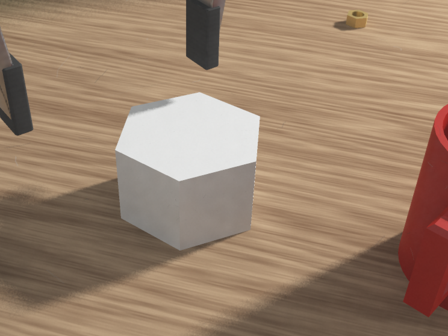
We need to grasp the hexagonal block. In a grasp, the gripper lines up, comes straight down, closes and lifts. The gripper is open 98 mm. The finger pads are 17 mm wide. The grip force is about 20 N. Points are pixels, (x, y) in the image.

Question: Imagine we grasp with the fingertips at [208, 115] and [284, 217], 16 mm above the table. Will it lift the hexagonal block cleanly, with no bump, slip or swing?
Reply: No
